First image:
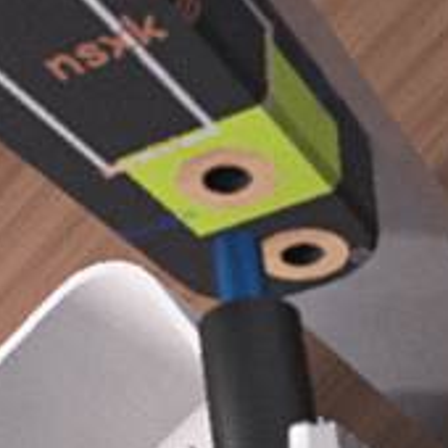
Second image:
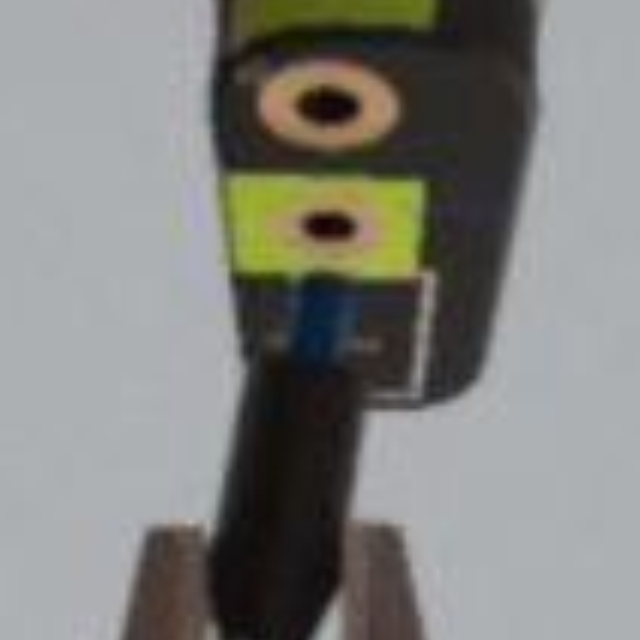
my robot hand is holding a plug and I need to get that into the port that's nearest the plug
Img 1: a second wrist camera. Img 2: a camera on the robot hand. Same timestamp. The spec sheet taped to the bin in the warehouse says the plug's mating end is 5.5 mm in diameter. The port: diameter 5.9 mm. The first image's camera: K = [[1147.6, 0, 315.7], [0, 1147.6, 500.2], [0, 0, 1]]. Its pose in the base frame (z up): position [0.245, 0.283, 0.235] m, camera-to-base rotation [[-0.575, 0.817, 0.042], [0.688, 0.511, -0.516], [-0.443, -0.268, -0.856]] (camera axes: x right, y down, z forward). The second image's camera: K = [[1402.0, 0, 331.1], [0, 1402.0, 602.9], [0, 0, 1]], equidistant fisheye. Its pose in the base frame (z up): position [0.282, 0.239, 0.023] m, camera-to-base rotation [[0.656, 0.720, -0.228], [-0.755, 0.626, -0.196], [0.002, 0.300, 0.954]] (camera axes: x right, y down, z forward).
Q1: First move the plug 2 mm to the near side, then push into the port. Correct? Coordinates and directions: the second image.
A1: No. That move goes the wrong way. Tilt the plug's back end 5.3 deg right, pivoting on its tip. Move the plug 2 mm to the far side. Then push it straight in.

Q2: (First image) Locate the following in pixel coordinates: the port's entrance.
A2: (226, 179)

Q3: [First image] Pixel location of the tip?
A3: (237, 240)

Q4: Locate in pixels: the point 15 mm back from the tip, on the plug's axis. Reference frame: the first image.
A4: (254, 356)

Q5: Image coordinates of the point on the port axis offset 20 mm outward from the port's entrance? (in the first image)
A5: (234, 337)

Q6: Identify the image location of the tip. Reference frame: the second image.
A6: (324, 278)

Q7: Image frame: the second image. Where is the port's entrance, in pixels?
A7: (328, 226)

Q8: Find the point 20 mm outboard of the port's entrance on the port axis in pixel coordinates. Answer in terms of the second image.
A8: (316, 412)

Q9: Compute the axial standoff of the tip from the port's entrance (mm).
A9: 7 mm

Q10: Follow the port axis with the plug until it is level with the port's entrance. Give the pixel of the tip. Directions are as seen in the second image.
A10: (329, 215)

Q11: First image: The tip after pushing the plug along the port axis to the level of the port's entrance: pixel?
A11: (234, 187)
